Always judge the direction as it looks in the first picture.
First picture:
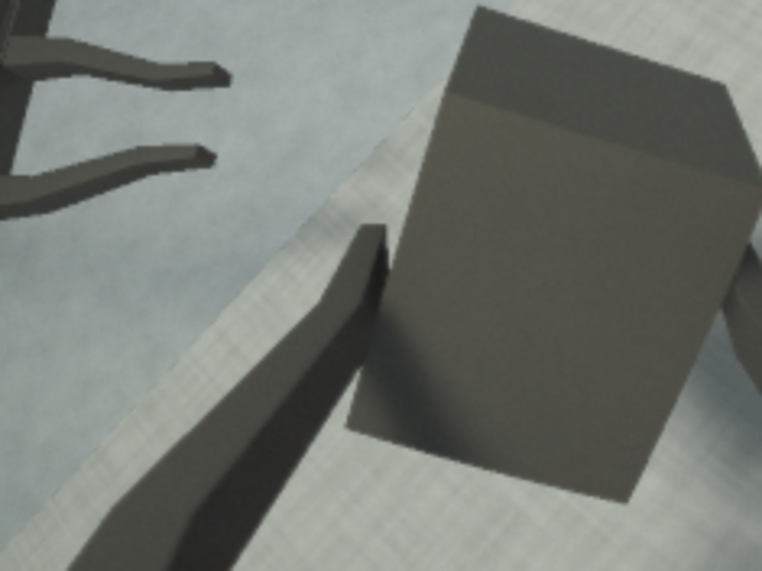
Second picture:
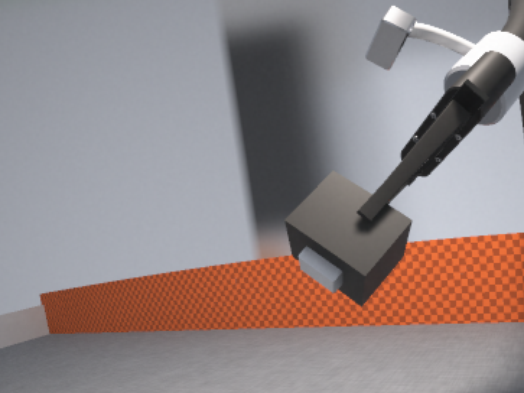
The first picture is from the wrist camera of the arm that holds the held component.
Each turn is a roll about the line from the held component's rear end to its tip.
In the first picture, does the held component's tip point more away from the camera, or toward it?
Away

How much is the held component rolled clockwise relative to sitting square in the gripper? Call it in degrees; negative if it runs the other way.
18

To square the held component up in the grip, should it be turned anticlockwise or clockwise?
Anticlockwise
